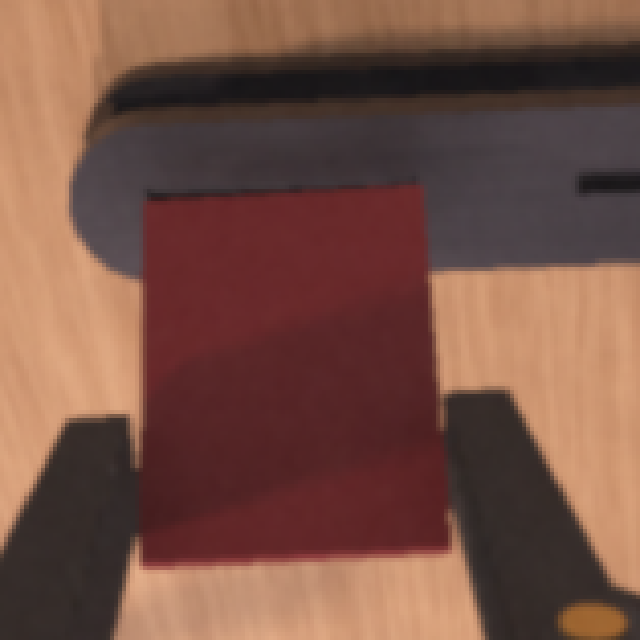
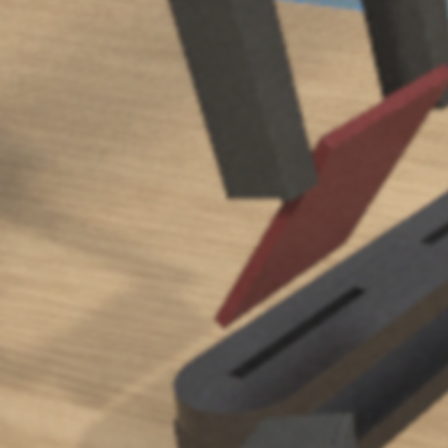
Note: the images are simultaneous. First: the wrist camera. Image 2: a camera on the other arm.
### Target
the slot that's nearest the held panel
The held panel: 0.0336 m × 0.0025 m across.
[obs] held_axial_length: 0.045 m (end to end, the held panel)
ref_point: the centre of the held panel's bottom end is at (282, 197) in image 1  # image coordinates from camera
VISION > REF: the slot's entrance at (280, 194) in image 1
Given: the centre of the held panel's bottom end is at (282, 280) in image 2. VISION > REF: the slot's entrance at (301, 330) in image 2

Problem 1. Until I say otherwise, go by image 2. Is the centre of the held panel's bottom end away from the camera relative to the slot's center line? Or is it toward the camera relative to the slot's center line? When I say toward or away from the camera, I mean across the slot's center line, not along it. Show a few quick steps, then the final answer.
Image 2: leading end at (282, 280), slot at (301, 330)
Image 1: leading end at (282, 197), slot at (280, 194)
Let g be the gap along the axis, d the offset away from image 2's camera, and s the offset to the right in image 2
s ≈ -2.3 mm
In image 2 it looks 8.8 mm out along the axis: 0.87 g + 0.49 d = 8.8
In image 1 it looks 0.4 mm out along the axis: 0.41 g - 0.64 d + 0.65 s = 0.4
Solving: g = 8.7 mm, d = 2.6 mm
Final answer: Away
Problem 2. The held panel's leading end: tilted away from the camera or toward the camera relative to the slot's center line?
Away
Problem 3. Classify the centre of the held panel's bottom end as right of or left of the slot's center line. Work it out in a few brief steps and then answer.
Leading end at (282, 280), slot at (301, 330)
Gap along the axis ≈ 8.6 mm
Pushed straight in, it lands at (286, 324)
Its miss has a component of 13.9 px left
Scale that way ≈ 5.95 px/mm
Offset = 13.9 / 5.95 = 2.3 mm
Final answer: Left
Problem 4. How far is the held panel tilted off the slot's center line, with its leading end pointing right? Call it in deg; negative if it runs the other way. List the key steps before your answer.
Leading end at (282, 280)
30 mm back along its center line: (353, 166)
If it were straight, that would be at (266, 118)
The difference has a component of 80.5 px right
At about 6.34 px/mm, that's 80.5 / 6.34 = 12.7 mm
Its rear end leans asin(12.7 / 30) = 25° that way, so its leading end points left
Final answer: -25
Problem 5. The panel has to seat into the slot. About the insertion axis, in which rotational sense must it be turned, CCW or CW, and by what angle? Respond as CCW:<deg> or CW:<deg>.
CW:2
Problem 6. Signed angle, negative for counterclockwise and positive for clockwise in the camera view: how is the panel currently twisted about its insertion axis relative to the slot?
-2°
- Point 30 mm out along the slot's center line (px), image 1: (280, 310)
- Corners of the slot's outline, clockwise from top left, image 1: (145, 188), (415, 177), (415, 200), (147, 211)
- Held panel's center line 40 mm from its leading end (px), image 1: (294, 516)
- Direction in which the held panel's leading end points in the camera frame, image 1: [-0.04, -0.91, 0.41]
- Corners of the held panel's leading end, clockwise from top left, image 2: (212, 320), (335, 235), (345, 244), (223, 330)
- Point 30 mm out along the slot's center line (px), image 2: (286, 171)
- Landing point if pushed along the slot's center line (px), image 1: (282, 168)
